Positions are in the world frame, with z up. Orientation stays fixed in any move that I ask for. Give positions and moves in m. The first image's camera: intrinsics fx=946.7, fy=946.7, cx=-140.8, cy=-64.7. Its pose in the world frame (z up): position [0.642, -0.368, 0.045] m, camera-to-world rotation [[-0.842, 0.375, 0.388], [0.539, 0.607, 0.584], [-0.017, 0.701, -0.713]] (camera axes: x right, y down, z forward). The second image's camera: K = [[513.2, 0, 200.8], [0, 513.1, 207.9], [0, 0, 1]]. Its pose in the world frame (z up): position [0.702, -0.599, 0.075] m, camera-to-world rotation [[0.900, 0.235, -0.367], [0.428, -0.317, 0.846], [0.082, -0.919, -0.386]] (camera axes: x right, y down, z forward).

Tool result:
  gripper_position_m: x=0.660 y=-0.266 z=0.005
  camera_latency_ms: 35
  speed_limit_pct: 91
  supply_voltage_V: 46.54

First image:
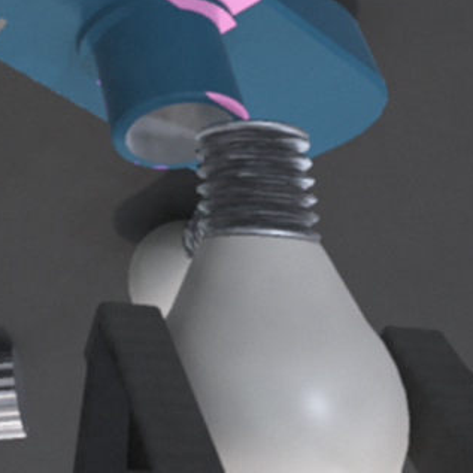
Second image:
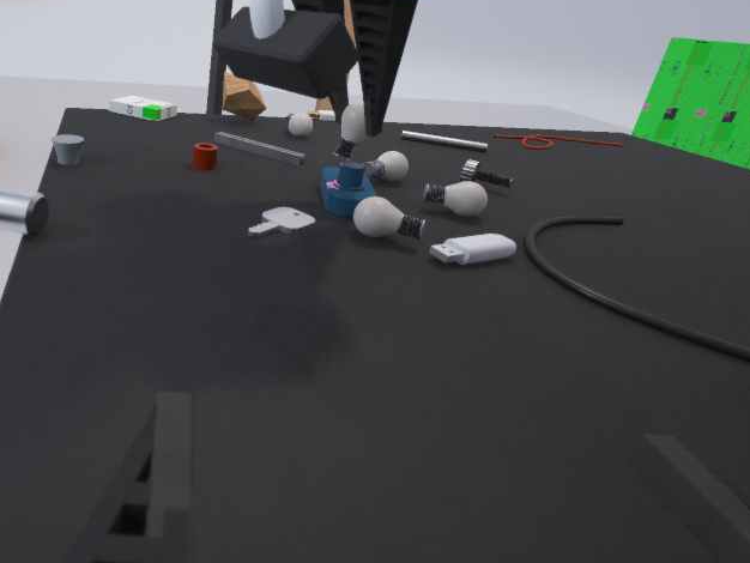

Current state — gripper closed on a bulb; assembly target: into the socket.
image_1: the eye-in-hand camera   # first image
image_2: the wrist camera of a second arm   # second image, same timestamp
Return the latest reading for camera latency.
35 ms

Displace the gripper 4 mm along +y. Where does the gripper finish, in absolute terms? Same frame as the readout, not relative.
x=0.660 y=-0.262 z=0.005
